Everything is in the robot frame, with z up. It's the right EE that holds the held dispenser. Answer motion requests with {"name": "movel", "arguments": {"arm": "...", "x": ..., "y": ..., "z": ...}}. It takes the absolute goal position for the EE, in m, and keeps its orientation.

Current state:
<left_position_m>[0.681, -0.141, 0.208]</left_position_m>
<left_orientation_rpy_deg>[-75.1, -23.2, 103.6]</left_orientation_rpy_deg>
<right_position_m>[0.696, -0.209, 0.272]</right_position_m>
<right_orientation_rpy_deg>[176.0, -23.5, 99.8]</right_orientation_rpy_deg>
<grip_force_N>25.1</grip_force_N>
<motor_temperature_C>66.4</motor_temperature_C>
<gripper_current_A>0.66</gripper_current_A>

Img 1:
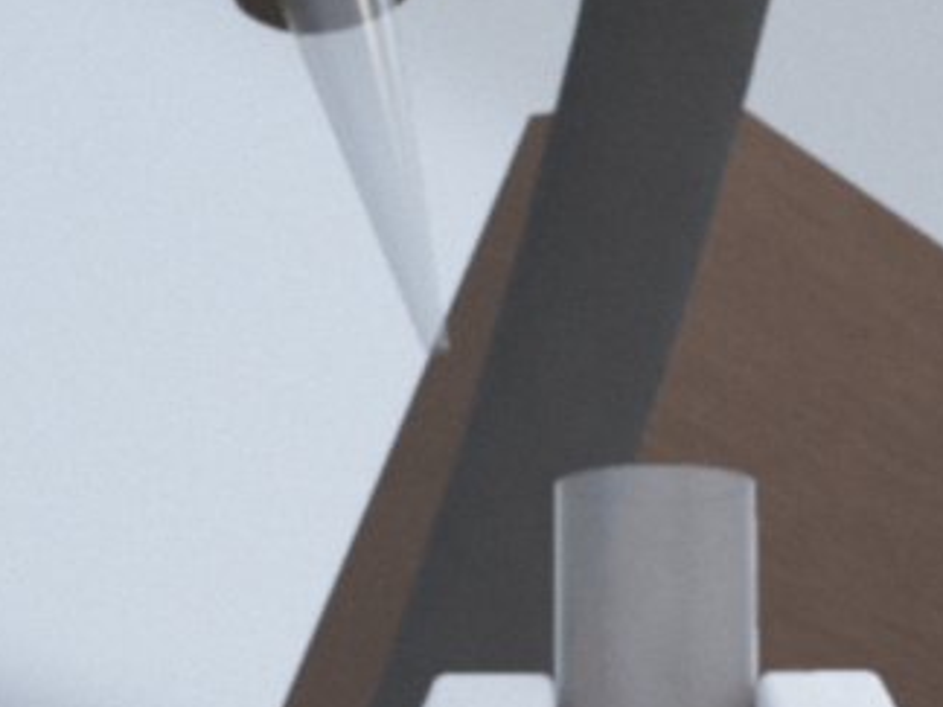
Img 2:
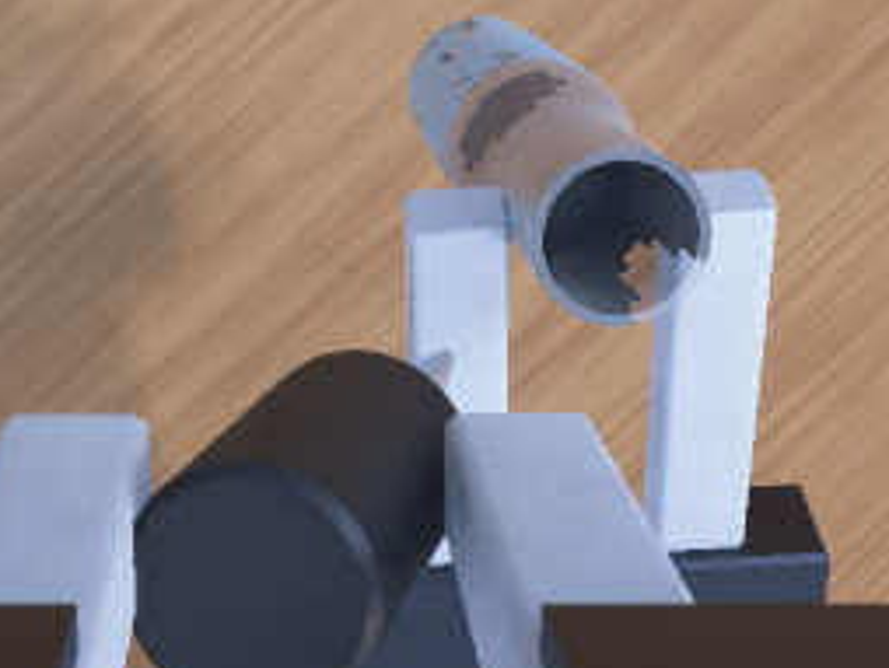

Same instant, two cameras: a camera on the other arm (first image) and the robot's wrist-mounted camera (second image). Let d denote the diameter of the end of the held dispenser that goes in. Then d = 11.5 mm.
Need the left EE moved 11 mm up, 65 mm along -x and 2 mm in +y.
{"name": "movel", "arguments": {"arm": "left", "x": 0.616, "y": -0.139, "z": 0.219}}
